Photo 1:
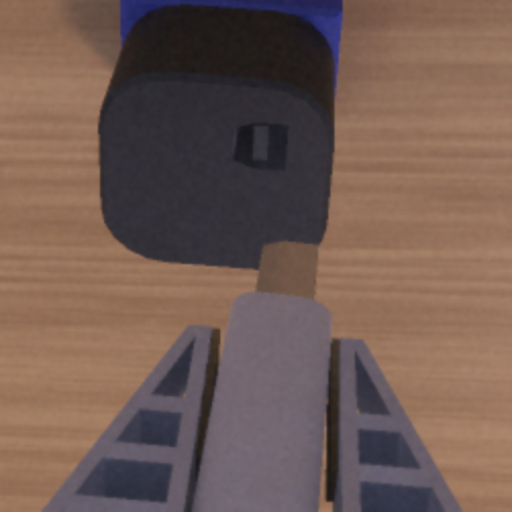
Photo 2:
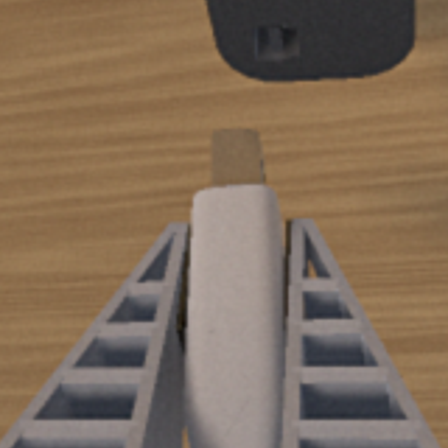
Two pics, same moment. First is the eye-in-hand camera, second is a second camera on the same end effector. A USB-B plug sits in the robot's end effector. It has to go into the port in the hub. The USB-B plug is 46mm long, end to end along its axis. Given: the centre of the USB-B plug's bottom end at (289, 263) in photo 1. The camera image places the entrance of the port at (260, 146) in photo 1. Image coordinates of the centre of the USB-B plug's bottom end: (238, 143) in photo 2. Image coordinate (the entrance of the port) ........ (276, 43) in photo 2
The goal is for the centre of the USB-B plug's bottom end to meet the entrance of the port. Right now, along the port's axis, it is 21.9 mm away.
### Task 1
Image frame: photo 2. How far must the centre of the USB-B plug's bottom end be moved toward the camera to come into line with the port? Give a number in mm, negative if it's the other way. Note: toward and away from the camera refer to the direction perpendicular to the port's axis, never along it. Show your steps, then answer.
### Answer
Photo 2: leading end at (238, 143), port at (276, 43)
Photo 1: leading end at (289, 263), port at (260, 146)
Let g be the gap along the axis, d the offset away from photo 2's camera, and s the offset to the right in photo 2
s ≈ -5.6 mm
In photo 2 it looks 15.7 mm out along the axis: 0.74 g + 0.67 d + 0.02 s = 15.7
In photo 1 it looks 14.6 mm out along the axis: 0.63 g - 0.78 d - 0.09 s = 14.6
Solving: g = 21.8 mm, d = -0.5 mm
Answer: -0.5
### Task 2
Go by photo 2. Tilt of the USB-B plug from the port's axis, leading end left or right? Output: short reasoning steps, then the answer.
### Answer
Leading end at (238, 143)
30 mm back along its center line: (239, 340)
If it were straight, that would be at (227, 340)
The difference has a component of 12.6 px right
At about 7.73 px/mm, that's 12.6 / 7.73 = 1.6 mm
Its tail end leans asin(1.6 / 30) = 3° that way, so its leading end points left
Answer: Left
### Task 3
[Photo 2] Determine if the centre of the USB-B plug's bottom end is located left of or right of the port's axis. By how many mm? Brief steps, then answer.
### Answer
Leading end at (238, 143), port at (276, 43)
Gap along the axis ≈ 21.9 mm
Pushed straight in, it lands at (245, 39)
Its miss has a component of 31.0 px left
Scale that way ≈ 5.53 px/mm
Offset = 31.0 / 5.53 = 5.6 mm
Answer: 5.6 mm left
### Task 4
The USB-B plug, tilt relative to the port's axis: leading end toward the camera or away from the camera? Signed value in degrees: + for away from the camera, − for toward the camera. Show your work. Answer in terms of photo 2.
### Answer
Leading end at (238, 143)
30 mm back along its center line: (239, 340)
If it were straight, that would be at (227, 340)
The difference has a component of 1.2 px toward the camera
At about 3.69 px/mm, that's 1.2 / 3.69 = 0.3 mm
Its tail end leans asin(0.3 / 30) = 1° that way, so its leading end points away from the camera
Answer: 1
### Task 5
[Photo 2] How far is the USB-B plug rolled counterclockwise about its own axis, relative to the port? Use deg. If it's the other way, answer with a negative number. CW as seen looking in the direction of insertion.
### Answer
0
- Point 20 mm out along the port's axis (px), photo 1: (250, 241)
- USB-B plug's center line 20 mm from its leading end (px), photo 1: (272, 392)
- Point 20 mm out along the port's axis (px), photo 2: (274, 136)
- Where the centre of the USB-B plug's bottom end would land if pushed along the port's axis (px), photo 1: (295, 156)
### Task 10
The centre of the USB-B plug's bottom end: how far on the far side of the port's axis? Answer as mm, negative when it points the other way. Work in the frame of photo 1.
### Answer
1.3
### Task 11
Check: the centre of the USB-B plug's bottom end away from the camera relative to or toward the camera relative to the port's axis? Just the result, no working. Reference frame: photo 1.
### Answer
Away
